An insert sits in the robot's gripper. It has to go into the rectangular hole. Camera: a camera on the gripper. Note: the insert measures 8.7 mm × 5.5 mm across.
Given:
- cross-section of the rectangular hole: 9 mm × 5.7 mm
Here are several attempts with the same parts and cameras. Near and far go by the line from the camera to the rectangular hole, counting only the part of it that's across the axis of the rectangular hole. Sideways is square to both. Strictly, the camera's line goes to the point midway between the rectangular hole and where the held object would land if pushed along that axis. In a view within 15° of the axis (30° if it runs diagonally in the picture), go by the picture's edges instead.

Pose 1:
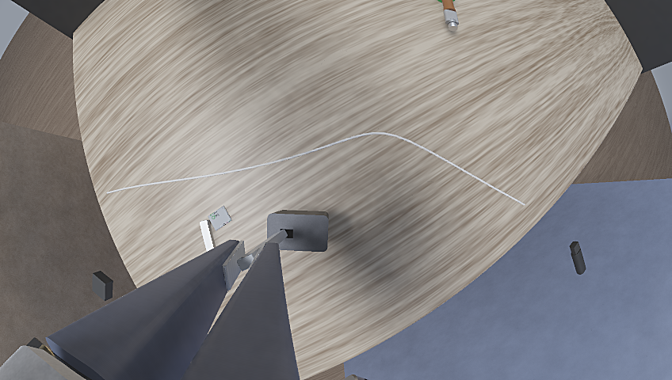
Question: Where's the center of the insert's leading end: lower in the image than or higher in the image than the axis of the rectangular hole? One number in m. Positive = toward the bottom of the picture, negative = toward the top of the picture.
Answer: 0.0001
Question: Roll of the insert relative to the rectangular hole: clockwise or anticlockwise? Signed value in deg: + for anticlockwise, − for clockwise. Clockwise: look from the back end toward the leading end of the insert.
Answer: 29
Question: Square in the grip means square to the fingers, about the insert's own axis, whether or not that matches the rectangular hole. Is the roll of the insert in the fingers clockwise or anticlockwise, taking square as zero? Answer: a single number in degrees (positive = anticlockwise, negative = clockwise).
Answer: 29

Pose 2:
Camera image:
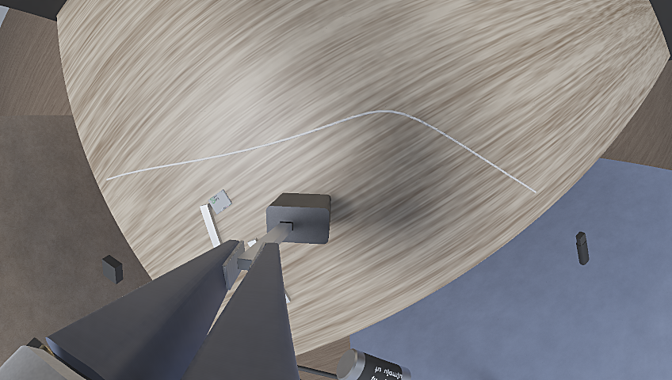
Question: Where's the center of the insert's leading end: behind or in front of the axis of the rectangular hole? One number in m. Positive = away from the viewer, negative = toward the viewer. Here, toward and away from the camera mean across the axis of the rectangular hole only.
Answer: -0.0001
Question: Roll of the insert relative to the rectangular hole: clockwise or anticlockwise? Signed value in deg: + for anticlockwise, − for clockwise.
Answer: 0
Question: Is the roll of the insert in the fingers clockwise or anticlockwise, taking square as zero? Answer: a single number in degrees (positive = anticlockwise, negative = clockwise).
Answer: 0

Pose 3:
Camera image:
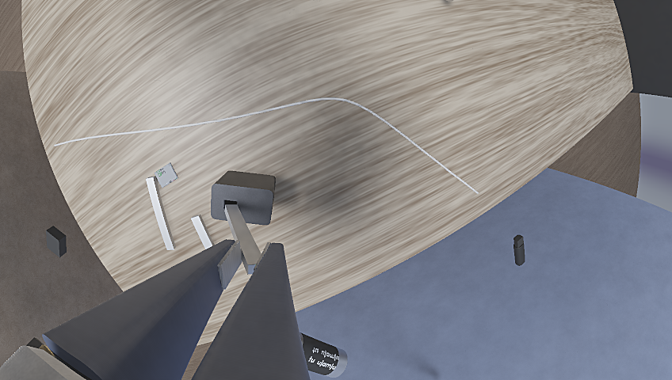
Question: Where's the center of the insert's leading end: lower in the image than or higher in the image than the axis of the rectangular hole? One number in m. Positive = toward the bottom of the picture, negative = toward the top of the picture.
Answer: 0.0003
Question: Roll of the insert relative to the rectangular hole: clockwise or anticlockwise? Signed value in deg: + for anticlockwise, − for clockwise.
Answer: -1
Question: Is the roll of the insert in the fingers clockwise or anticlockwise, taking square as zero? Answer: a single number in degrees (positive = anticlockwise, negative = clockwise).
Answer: -10

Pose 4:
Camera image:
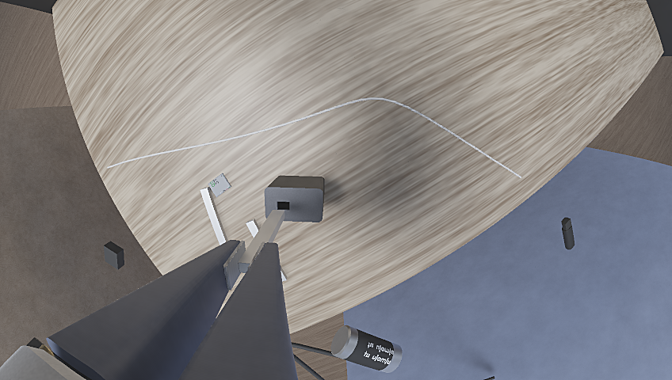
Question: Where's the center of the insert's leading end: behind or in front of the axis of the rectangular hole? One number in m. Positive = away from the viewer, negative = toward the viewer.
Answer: 0.0000
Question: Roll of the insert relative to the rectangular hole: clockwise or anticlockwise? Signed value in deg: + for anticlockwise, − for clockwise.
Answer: 0
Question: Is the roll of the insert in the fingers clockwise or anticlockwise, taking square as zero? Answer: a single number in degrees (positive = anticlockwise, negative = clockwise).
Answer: 0

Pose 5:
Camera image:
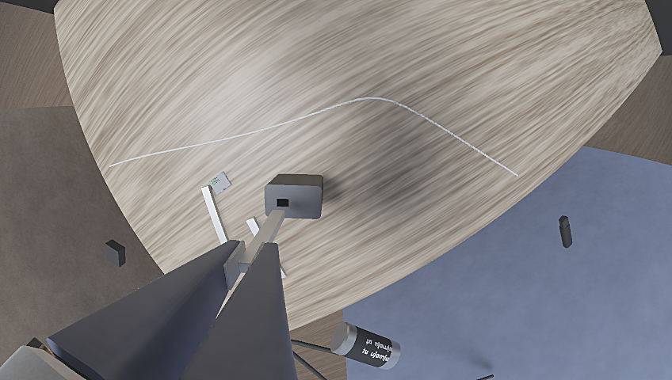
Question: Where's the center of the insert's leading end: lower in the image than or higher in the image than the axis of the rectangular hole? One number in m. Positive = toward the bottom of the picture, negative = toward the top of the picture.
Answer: 0.0009
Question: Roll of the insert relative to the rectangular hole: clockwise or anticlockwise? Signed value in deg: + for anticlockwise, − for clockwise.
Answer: 0
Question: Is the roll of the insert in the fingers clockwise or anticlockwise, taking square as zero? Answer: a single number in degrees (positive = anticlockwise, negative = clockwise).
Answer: 0
